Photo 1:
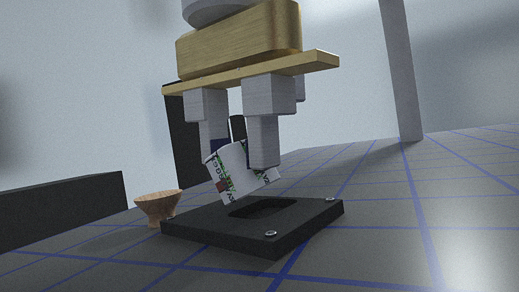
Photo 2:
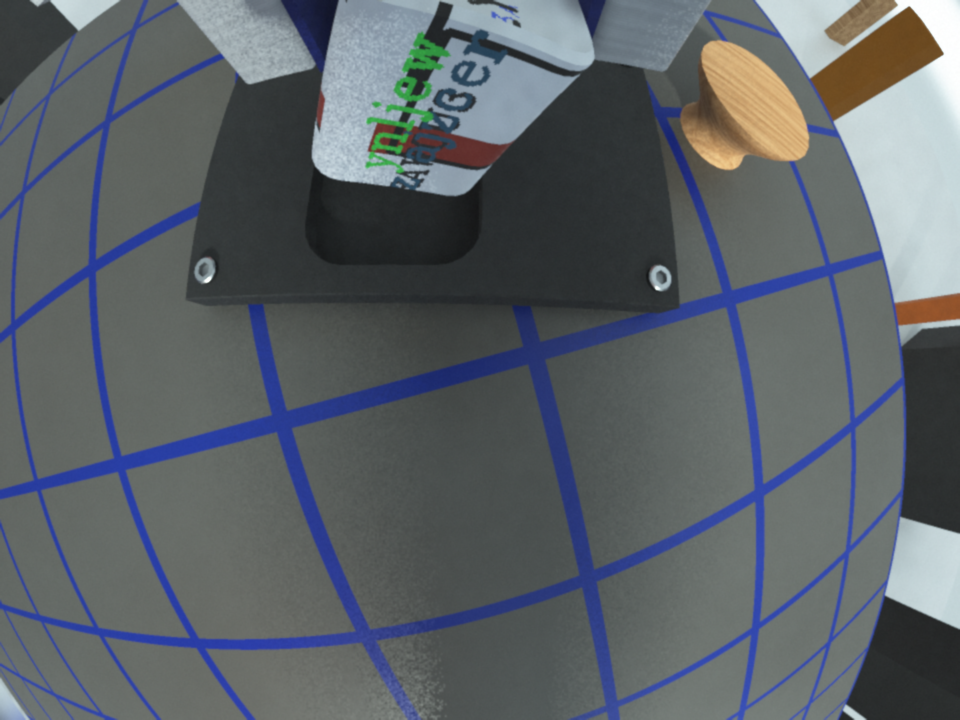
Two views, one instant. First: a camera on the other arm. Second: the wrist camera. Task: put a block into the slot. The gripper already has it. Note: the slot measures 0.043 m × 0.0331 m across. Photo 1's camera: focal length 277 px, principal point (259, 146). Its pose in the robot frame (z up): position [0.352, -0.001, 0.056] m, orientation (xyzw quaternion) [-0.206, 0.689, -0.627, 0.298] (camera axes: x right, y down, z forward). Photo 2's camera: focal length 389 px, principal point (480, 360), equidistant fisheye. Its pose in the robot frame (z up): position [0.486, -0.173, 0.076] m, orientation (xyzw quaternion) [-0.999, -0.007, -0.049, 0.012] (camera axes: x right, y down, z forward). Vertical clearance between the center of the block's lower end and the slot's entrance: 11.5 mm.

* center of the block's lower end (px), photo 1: (254, 192)
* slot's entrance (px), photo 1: (263, 207)
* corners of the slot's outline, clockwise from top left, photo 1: (222, 215), (265, 197), (302, 199), (260, 220)
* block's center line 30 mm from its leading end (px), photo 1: (234, 150)
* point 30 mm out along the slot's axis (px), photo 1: (256, 162)
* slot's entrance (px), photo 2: (396, 159)
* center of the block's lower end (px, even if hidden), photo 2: (401, 104)
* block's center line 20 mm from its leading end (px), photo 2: (443, 17)
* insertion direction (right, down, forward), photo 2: [-0.10, 0.02, 0.99]
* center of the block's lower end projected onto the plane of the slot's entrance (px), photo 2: (405, 139)
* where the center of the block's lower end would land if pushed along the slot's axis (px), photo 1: (256, 209)
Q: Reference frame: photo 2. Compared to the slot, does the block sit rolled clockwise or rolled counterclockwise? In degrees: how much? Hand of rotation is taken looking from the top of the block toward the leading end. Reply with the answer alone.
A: counterclockwise, 0.8°
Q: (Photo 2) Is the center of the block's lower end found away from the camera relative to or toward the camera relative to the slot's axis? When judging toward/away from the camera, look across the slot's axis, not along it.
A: away
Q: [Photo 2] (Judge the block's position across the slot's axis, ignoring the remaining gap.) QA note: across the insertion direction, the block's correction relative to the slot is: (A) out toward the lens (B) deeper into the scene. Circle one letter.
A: A
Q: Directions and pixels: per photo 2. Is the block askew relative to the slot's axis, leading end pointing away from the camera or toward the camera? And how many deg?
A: toward, 0.7°
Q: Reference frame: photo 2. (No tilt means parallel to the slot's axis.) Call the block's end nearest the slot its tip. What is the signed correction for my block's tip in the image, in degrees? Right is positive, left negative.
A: 20.2°
